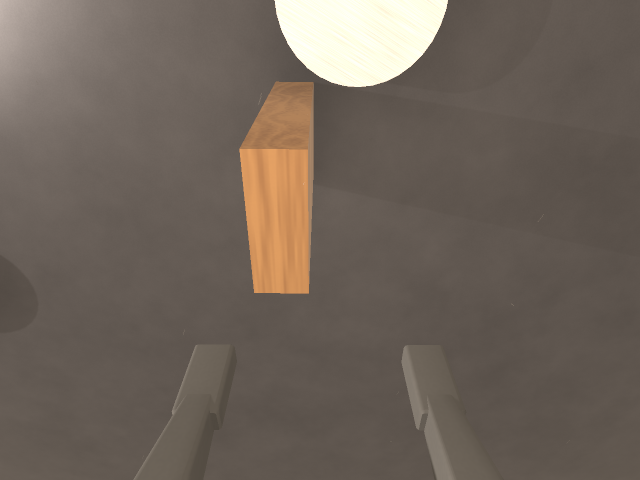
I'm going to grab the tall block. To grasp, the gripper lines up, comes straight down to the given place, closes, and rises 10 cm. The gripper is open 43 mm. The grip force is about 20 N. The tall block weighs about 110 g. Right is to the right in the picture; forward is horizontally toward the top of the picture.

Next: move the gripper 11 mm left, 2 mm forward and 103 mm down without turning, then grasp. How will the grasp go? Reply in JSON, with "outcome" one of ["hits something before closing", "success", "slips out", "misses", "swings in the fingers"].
{"outcome": "success"}

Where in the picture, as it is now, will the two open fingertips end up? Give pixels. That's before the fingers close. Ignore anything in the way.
[251, 185] and [340, 185]

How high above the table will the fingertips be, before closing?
85 mm

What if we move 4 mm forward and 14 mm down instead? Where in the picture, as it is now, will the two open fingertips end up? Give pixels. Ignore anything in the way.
[244, 304] and [396, 305]

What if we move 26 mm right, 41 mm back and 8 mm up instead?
[335, 469] and [479, 469]

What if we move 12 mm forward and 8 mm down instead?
[236, 299] and [401, 299]
